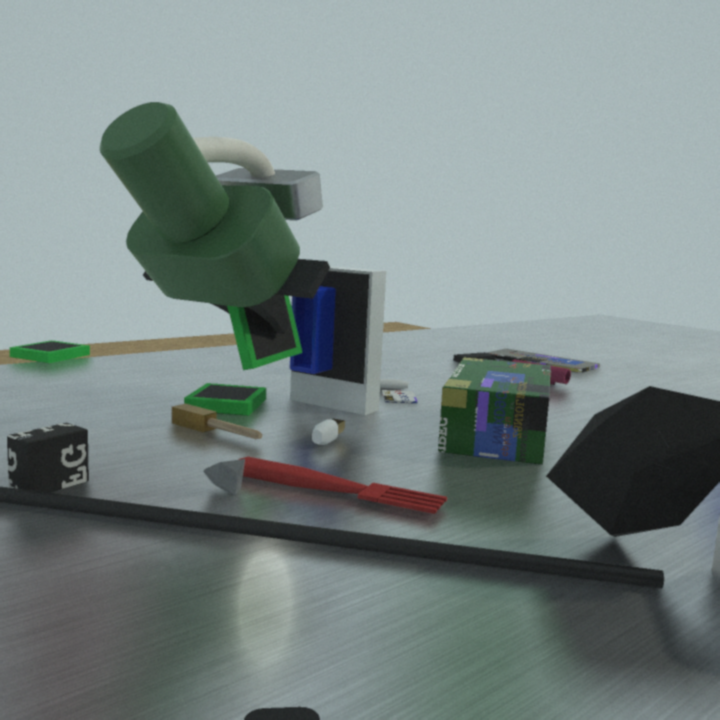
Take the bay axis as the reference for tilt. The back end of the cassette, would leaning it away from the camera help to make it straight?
No

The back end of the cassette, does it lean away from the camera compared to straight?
Yes

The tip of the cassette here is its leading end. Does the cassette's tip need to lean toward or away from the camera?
It needs to lean away from the camera.

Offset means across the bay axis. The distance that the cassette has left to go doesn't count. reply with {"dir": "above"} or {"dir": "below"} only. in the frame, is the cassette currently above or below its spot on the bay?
{"dir": "above"}

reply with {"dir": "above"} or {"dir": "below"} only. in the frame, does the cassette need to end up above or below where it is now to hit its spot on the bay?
{"dir": "below"}

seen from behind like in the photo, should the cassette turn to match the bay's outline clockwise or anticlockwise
clockwise

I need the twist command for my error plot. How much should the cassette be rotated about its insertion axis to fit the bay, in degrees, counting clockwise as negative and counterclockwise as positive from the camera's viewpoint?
-15°

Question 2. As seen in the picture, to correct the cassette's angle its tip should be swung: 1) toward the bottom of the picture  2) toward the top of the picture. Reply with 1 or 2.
1

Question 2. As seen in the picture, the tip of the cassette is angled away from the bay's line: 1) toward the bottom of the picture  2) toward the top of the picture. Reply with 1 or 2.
2

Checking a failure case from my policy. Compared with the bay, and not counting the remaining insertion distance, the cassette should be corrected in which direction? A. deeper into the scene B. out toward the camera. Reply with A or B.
B

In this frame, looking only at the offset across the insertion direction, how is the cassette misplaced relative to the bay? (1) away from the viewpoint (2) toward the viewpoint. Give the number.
1

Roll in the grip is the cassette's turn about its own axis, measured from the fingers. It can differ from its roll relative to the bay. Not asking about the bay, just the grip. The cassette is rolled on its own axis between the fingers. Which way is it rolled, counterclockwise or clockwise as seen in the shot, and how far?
Counterclockwise, 15°

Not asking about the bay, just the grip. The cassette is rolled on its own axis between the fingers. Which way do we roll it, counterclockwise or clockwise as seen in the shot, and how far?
Clockwise, 15°

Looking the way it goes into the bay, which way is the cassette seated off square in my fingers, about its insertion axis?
Counterclockwise
